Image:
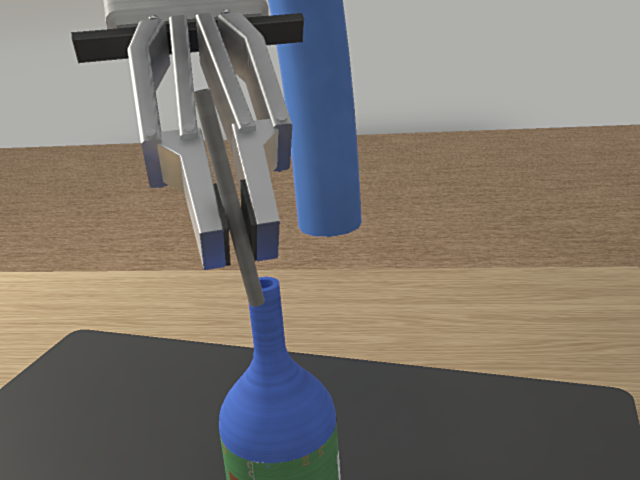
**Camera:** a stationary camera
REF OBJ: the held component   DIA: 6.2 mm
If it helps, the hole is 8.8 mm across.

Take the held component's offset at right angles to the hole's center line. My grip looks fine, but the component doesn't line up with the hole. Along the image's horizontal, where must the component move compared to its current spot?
To the right of it.
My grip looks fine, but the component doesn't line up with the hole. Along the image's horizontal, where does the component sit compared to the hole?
To the left of it.
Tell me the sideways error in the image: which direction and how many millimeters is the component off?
Left, 3.2 mm
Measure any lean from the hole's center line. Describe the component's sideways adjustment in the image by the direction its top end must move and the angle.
Right, 7°
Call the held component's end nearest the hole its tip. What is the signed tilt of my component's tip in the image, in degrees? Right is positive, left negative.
7°
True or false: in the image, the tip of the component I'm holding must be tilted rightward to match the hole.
False
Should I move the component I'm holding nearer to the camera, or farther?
I should move it farther.
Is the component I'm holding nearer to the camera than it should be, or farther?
It's nearer than it should be.
